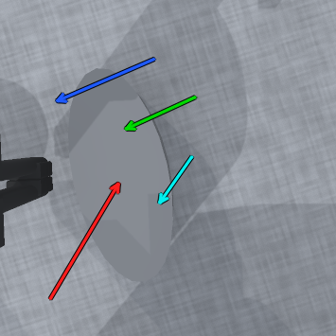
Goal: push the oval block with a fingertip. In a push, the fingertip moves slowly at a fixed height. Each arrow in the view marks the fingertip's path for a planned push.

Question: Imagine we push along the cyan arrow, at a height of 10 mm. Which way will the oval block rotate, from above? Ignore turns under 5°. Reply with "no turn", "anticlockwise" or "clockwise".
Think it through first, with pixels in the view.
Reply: The push goes from [191, 157] to [159, 202].
In the view, it goes mostly down.
The center of mass is at [124, 172].
The push's line passes right of the center of mass.
Pushing down, right of the center of mass, turns it clockwise.
Answer: clockwise
